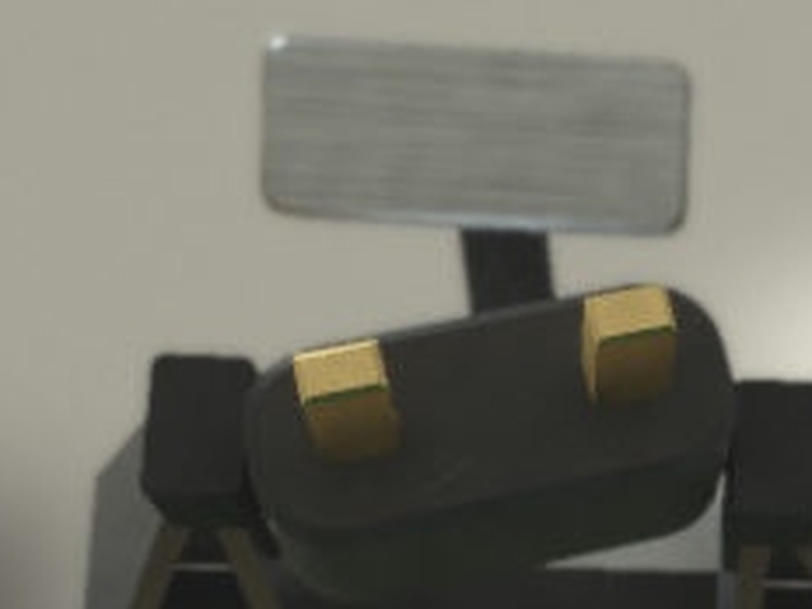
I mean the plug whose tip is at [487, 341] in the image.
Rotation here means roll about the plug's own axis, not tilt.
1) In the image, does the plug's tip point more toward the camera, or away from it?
Toward
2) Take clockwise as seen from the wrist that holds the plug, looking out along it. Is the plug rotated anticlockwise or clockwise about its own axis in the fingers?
Clockwise
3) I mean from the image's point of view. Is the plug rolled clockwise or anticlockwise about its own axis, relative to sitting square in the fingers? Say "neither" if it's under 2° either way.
Anticlockwise
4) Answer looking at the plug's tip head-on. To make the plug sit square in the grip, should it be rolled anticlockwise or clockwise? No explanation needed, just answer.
Clockwise
